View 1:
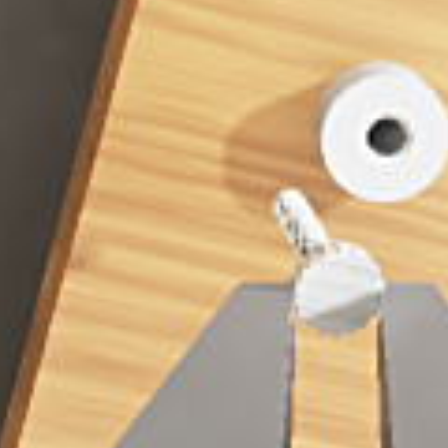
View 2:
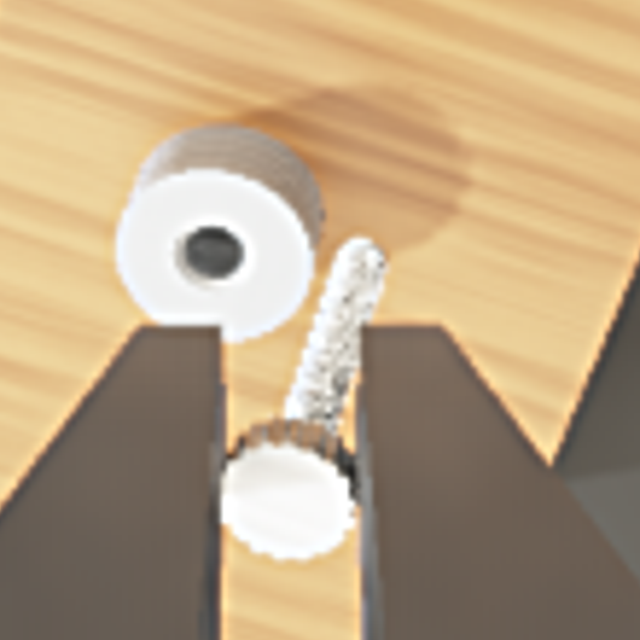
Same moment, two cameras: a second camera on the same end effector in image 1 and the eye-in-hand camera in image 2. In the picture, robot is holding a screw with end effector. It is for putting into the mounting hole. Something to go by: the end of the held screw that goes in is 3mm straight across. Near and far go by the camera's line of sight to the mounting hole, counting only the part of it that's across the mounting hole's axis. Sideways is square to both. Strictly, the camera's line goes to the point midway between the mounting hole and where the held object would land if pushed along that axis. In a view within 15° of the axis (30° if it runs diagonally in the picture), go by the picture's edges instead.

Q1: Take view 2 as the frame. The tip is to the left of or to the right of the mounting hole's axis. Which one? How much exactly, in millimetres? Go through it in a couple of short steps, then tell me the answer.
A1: Tip at x=363, y=259, mounting hole at x=213, y=257
Gap along the axis ≈ 6.1 mm
Pushed straight in, it lands at x=375, y=208
Its miss has a component of 142.9 px right
Scale that way ≈ 16.14 px/mm
Offset = 142.9 / 16.14 = 8.9 mm
=> 8.9 mm right
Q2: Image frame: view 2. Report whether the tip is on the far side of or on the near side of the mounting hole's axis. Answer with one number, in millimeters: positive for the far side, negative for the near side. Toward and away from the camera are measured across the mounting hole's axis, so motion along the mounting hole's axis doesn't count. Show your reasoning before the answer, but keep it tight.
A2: View 2: tip at x=363, y=259, mounting hole at x=213, y=257
View 1: tip at x=288, y=205, mounting hole at x=386, y=138
Let g be the gap along the axis, d the offset away from view 2's camera, and s the offset to the right in view 2
s ≈ 8.9 mm
In view 2 it looks -2.6 mm out along the axis: 0.54 g + 0.84 d - 0.04 s = -2.6
In view 1 it looks 0.0 mm out along the axis: 0.3 g - 0.65 d - 0.69 s = 0.0
Solving: g = 6.1 mm, d = -6.6 mm
=> -6.6
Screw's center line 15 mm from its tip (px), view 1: x=318, y=256
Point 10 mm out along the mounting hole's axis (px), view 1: x=405, y=166
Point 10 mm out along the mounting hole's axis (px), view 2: x=185, y=344
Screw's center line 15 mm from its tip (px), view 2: x=318, y=399
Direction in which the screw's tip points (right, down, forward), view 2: [0.19, -0.46, 0.87]
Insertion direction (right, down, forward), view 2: [0.14, -0.47, 0.87]
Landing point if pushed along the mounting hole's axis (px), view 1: x=281, y=187
